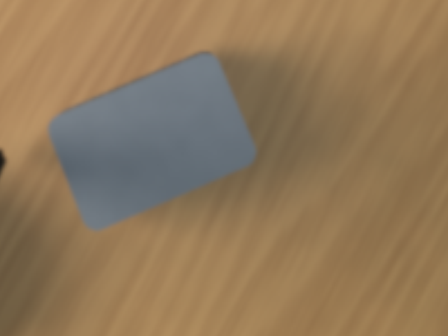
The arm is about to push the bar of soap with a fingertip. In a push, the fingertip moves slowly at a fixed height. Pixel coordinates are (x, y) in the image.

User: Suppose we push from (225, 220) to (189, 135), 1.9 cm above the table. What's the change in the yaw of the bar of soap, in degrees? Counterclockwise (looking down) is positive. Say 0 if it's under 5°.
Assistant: 20
